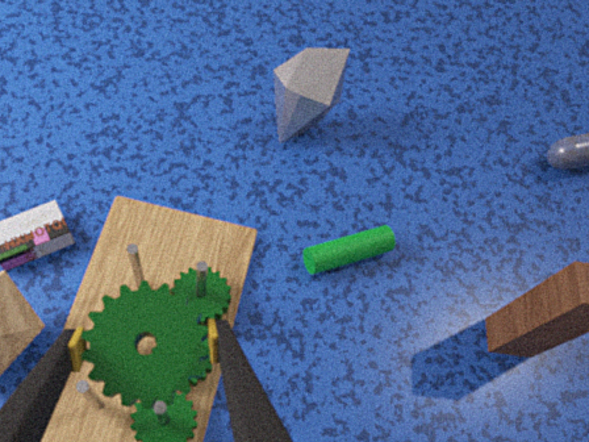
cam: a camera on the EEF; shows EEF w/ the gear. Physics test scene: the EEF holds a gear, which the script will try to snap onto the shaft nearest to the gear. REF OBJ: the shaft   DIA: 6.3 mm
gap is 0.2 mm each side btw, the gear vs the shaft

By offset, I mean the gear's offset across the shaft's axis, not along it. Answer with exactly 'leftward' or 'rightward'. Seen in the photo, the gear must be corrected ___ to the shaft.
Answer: leftward
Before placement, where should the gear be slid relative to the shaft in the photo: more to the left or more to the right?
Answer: It should be slid more to the left.
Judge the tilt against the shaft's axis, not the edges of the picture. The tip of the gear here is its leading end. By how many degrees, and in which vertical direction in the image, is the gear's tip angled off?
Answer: 10° up
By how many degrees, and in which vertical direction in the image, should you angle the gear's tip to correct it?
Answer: 10° down
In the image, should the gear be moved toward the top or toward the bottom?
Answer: Bottom
